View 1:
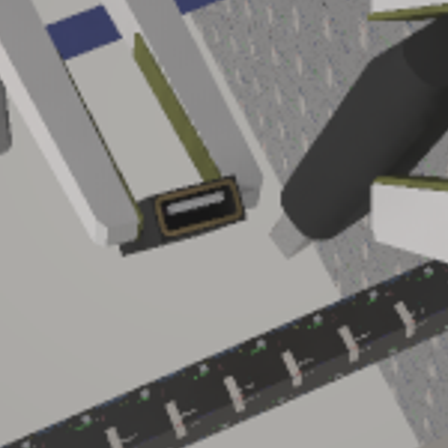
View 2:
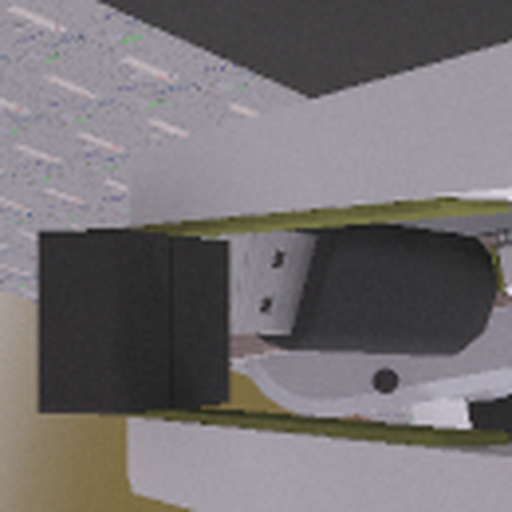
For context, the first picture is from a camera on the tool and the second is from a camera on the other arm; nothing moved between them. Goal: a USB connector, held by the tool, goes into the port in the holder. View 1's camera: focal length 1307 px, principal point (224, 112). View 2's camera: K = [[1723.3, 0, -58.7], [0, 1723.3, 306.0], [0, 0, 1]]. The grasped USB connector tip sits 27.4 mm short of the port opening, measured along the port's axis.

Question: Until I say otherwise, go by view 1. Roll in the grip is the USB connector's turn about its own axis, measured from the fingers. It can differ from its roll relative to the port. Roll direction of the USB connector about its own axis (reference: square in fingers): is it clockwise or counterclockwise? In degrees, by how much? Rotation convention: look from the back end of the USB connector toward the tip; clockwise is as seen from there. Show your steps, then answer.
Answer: Across its tip, its midline runs from (299, 213) to (318, 238)
Square in the fingers, that would run from (306, 211) to (311, 241)
So it's rolled about 31° counterclockwise
Answer: 31° counterclockwise

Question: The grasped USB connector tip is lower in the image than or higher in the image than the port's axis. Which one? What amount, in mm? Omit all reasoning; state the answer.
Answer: 8.1 mm lower

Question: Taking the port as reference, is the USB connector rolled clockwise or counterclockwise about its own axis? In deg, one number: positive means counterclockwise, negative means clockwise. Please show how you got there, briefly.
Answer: Across its tip, its midline runs from (299, 213) to (318, 238)
Matched to the port, that would run from (303, 211) to (315, 240)
So it's rolled about 17° counterclockwise
Answer: 17

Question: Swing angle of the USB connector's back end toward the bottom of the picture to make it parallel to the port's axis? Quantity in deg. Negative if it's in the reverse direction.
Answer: 15

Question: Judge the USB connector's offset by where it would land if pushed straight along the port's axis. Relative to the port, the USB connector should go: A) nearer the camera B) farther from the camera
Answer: A

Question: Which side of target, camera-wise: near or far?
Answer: Far.
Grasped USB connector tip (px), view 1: (309, 225)
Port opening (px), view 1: (198, 207)
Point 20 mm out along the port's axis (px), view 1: (242, 189)
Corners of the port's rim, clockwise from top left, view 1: (158, 201), (229, 183), (238, 213), (167, 232)
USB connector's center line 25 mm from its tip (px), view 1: (365, 154)
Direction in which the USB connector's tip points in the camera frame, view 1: [-0.22, 0.43, 0.87]
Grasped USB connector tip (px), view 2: (225, 274)
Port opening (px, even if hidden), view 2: (192, 321)
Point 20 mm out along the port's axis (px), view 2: (268, 322)
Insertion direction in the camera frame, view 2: [-0.52, -0.01, -0.86]
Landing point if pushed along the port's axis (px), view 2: (117, 267)
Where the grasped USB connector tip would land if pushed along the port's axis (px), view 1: (241, 246)
